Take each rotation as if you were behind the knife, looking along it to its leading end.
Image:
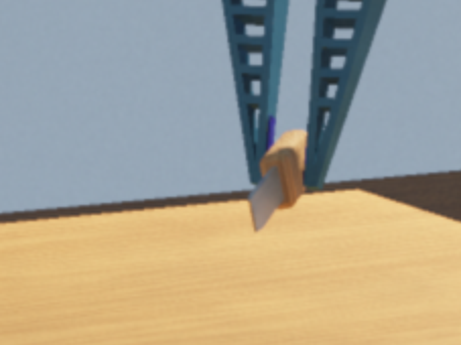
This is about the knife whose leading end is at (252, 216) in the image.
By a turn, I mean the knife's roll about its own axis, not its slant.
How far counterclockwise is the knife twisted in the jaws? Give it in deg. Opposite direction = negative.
-12
